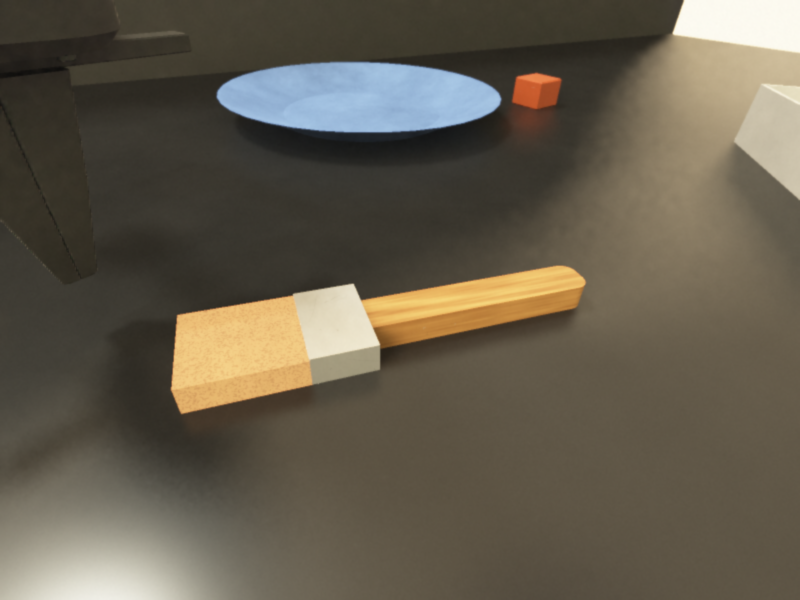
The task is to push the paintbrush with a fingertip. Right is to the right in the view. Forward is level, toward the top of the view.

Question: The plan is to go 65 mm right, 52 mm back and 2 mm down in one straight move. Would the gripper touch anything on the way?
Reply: No.
